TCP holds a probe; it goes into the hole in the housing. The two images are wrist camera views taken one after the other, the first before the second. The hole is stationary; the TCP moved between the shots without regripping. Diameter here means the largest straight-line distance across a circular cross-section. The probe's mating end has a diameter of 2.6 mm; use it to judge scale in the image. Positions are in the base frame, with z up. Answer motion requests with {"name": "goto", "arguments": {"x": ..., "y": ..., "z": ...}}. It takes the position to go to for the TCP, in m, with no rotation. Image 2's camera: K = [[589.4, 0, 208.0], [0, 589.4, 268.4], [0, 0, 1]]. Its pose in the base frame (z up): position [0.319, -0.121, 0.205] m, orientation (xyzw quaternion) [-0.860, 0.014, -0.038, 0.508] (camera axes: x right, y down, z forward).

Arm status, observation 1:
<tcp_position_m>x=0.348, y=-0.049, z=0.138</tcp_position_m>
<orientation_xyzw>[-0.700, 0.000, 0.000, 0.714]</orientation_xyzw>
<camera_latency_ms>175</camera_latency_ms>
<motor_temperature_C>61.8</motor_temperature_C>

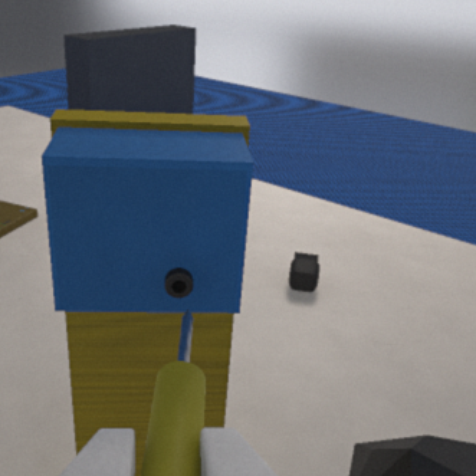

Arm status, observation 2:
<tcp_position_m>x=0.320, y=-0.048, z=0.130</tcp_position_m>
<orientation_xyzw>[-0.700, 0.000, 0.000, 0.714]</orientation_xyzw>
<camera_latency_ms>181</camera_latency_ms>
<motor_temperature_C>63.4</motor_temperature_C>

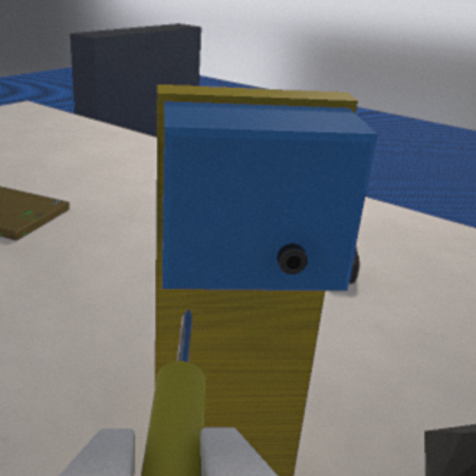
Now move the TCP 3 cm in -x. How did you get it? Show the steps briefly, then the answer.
Now at x=0.320, y=-0.048, z=0.130
Move by x=-0.030, y=0.000, z=0.000
x: 0.320 - 0.030 = 0.290
y: -0.048 + 0.000 = -0.048
z: 0.130 + 0.000 = 0.130
=> {"name": "goto", "arguments": {"x": 0.290, "y": -0.048, "z": 0.130}}
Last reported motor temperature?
63.4 C
